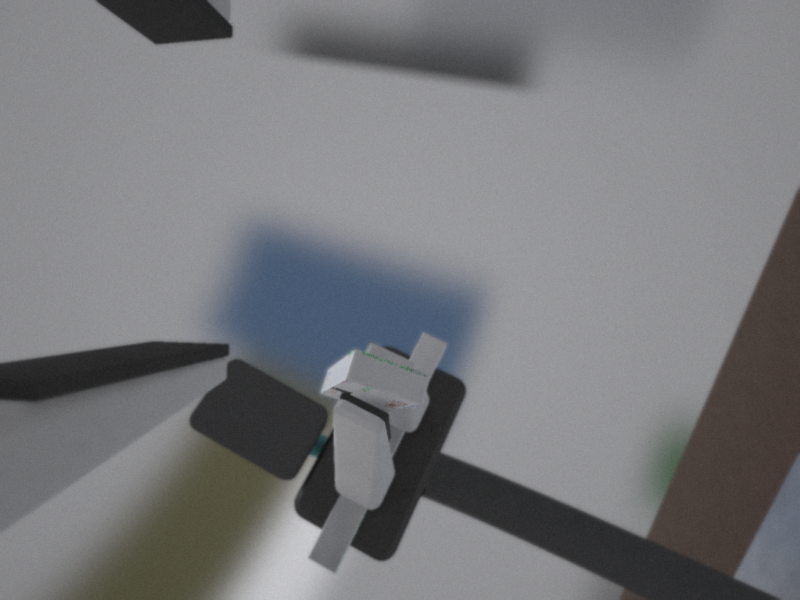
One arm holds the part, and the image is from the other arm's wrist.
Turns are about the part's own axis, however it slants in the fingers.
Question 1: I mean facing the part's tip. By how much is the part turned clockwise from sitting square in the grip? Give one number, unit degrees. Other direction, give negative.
-12
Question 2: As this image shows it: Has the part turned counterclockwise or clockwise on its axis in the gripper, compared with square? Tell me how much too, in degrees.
Counterclockwise, 12°
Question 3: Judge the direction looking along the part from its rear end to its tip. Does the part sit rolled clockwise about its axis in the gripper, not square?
Yes
